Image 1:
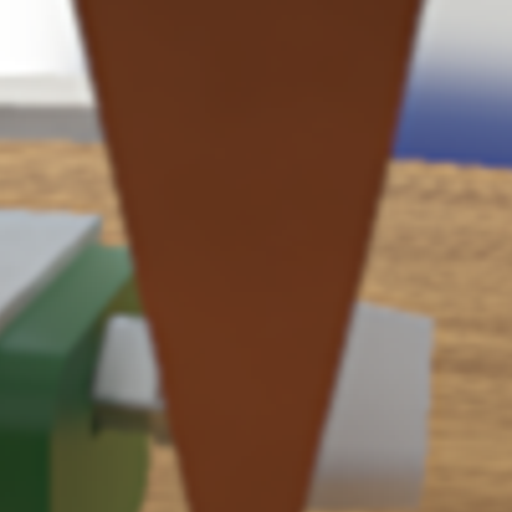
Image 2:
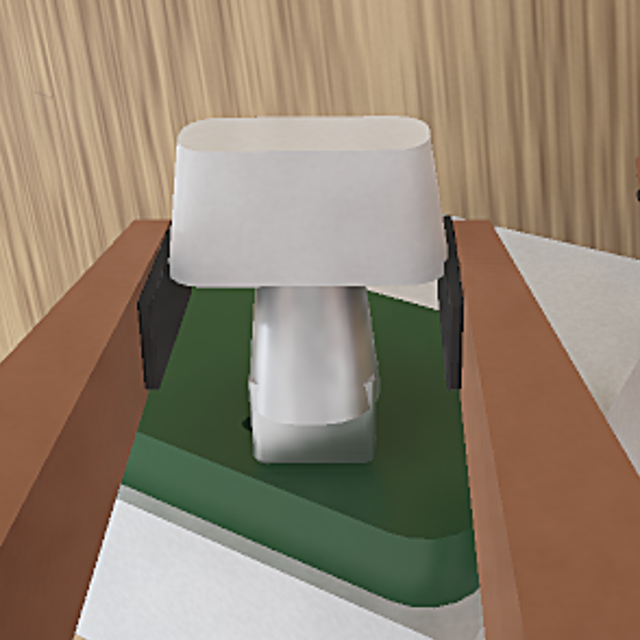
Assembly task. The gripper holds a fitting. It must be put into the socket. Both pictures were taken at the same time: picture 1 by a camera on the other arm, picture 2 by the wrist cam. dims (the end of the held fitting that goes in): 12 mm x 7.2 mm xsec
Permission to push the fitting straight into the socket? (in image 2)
Not yet. Turn the fitting 29 deg clockwise, as seen from its back end. Move the fitting 0.7 mm left and 3.5 mm away from the camera. Then guide it straight in.
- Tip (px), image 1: (103, 379)
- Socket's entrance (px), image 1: (102, 392)
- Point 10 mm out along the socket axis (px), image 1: (195, 401)
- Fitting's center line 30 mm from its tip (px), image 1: (393, 407)
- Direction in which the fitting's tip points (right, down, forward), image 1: [-0.98, -0.11, 0.18]
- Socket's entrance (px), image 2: (309, 423)
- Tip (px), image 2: (317, 440)
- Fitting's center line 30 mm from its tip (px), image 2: (305, 166)
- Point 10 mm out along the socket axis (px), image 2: (305, 340)
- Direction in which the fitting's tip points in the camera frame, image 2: [0.01, 0.93, 0.37]
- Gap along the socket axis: 0.6 mm
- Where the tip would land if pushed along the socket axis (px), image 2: (317, 445)
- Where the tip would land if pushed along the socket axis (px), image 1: (97, 378)

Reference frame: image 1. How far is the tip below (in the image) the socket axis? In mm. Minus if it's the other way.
-1.4

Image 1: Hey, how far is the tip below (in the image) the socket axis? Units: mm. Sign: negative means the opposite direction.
-1.4

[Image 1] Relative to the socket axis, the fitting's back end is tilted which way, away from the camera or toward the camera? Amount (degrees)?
0 deg
